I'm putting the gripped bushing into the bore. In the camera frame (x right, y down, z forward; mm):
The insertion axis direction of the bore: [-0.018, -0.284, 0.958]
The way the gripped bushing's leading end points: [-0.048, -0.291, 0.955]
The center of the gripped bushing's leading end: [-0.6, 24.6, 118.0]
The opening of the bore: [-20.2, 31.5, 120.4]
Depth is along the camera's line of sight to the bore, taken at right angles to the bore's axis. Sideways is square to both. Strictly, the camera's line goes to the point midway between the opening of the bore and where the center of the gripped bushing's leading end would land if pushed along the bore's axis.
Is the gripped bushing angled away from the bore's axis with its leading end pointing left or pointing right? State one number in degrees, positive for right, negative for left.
-2

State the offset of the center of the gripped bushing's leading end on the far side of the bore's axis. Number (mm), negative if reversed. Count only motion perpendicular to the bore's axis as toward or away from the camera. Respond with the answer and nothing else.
-9.9

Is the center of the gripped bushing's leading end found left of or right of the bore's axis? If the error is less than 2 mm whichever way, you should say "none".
right
